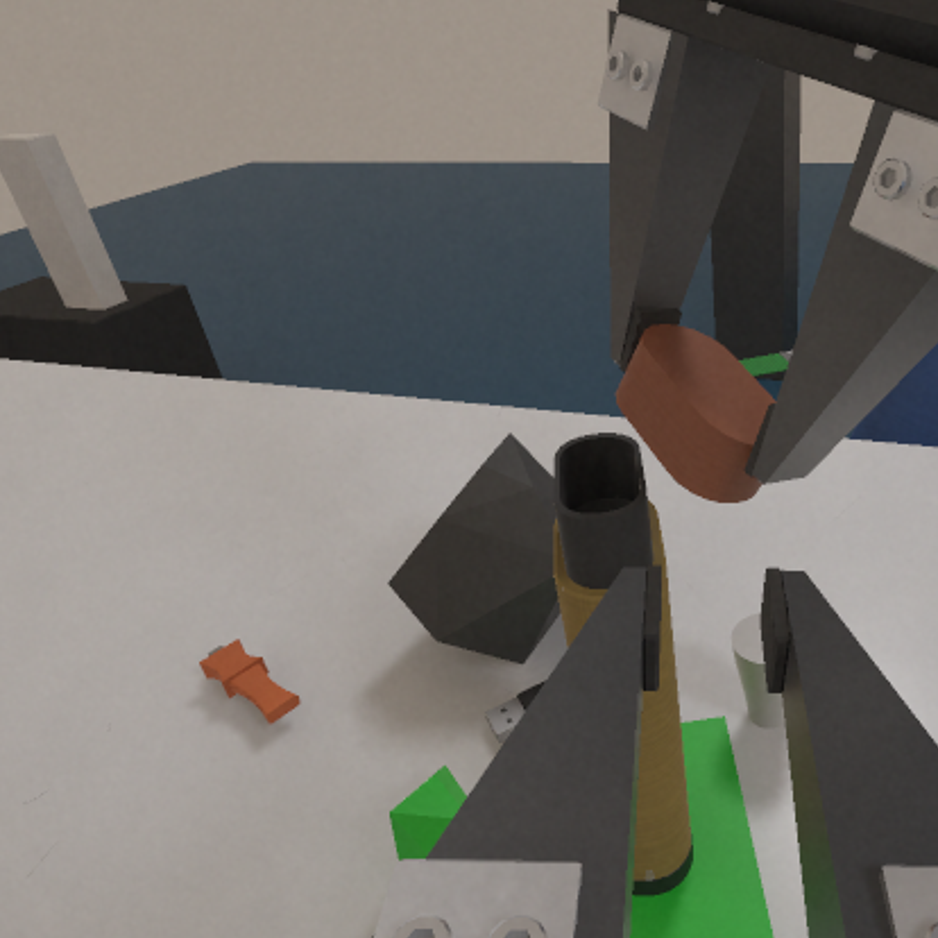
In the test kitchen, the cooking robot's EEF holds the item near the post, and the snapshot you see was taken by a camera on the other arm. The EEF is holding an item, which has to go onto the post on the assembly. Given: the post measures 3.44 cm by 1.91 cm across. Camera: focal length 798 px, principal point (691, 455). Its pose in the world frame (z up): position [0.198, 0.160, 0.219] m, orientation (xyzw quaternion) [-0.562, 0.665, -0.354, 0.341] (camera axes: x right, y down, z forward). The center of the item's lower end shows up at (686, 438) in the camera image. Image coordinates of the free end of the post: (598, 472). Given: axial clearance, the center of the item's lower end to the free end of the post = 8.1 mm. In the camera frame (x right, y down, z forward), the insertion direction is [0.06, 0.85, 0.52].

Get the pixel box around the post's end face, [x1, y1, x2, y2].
[553, 433, 646, 519]

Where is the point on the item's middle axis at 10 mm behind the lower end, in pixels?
(706, 401)

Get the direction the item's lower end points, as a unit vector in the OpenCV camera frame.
[-0.41, 0.73, 0.54]

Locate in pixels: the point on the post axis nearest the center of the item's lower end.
(594, 439)

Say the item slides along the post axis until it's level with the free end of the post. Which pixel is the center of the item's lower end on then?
(688, 471)

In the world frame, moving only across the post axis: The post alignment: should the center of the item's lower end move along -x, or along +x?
+x

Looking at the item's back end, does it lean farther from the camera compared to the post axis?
No

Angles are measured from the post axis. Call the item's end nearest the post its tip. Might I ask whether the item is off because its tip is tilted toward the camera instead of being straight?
No

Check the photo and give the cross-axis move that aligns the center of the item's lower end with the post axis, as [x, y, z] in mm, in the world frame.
[4.0, 18.8, 0.0]

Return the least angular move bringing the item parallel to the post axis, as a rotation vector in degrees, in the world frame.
[-26, 9, 0]

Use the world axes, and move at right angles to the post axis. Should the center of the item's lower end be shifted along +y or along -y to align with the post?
+y

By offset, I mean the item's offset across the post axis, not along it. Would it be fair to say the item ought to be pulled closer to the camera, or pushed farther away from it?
pushed

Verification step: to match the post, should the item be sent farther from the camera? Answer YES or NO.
YES

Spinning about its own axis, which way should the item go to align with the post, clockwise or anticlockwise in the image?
It should go clockwise.

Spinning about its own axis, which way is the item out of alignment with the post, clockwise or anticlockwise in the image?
It's out anticlockwise.

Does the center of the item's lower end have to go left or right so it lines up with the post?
Left

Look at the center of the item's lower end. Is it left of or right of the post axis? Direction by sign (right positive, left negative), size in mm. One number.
18.9

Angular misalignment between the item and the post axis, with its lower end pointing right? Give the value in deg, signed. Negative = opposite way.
-27

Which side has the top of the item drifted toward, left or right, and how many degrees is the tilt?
Right, 27°

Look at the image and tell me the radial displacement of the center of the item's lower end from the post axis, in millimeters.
19.2
